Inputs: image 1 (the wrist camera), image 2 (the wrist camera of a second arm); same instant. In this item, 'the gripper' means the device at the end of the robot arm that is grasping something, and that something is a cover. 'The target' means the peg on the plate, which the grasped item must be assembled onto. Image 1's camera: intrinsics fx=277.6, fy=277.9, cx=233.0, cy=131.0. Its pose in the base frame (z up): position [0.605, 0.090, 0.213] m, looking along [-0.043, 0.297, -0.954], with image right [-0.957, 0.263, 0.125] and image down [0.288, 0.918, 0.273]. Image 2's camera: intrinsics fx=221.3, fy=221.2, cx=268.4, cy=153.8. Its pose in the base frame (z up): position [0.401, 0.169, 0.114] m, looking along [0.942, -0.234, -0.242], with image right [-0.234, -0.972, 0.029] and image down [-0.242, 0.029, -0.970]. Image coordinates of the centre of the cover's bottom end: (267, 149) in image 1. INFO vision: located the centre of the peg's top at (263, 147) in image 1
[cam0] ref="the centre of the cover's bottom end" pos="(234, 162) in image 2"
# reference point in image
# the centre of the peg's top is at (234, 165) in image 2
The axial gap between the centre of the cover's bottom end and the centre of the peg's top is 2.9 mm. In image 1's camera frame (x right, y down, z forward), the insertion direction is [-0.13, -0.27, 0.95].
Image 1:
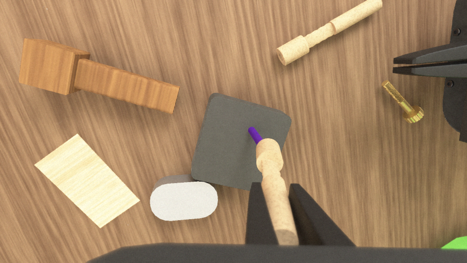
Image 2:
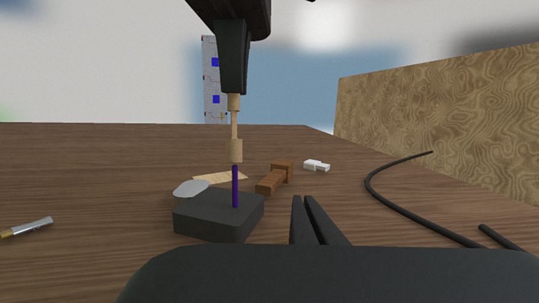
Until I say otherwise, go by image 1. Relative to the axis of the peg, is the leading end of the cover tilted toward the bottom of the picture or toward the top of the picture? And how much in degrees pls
2° up
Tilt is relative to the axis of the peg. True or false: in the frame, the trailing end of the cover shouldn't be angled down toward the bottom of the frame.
True
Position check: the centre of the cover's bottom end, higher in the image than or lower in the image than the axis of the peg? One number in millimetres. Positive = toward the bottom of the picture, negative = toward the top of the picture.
+0.2
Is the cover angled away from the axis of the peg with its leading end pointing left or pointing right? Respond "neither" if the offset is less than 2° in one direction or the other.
Right
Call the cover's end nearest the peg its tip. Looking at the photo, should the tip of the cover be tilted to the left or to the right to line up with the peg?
To the left.
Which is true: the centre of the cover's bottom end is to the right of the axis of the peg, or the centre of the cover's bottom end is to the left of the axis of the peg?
Right
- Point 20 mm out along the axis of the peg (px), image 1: (272, 159)
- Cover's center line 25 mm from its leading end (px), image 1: (270, 167)
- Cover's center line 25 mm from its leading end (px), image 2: (233, 132)
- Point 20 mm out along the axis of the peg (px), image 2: (234, 142)
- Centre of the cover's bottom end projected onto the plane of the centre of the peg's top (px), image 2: (234, 165)
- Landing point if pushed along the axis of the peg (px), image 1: (266, 147)
